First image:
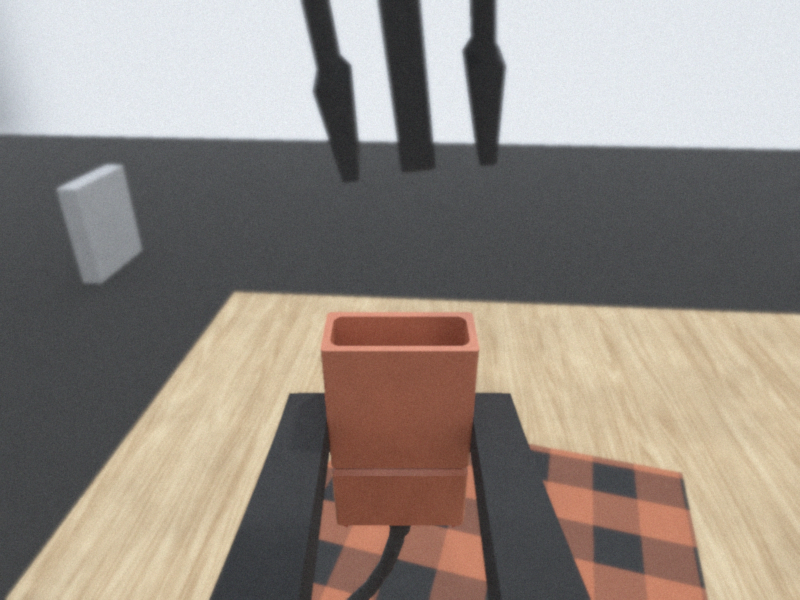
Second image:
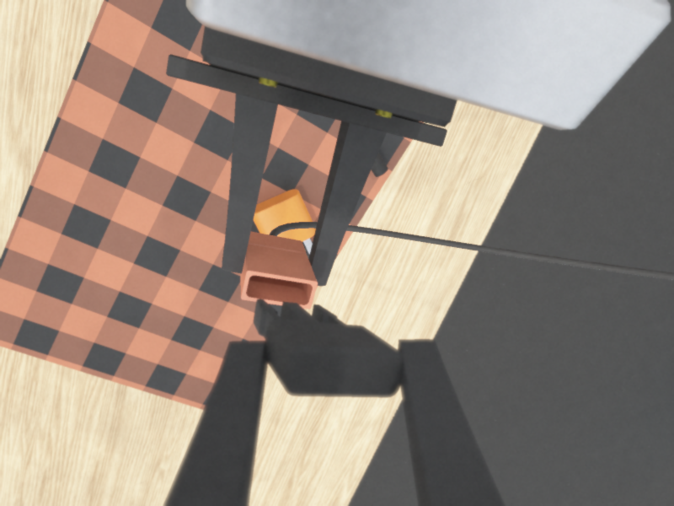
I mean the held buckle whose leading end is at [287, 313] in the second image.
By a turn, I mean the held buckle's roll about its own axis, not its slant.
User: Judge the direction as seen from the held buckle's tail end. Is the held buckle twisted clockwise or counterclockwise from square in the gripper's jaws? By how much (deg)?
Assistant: Clockwise, 11 degrees

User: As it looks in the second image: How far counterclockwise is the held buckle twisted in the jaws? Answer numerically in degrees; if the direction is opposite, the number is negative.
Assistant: -11
